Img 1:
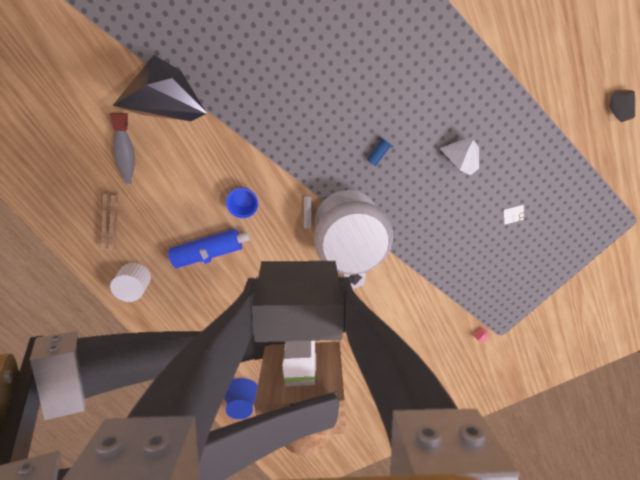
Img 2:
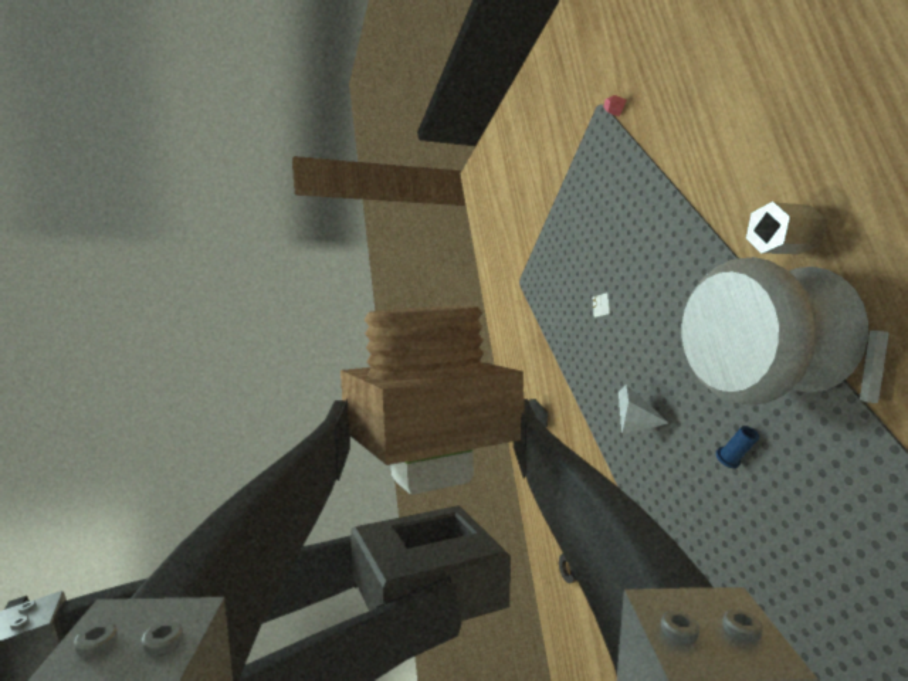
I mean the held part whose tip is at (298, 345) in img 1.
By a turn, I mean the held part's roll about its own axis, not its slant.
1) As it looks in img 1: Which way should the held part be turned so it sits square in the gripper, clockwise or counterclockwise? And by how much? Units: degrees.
counterclockwise, 24°

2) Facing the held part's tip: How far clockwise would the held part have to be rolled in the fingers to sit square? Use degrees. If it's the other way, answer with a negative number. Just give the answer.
-24

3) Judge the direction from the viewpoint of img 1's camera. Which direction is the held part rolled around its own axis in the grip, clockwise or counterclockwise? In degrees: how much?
clockwise, 24°
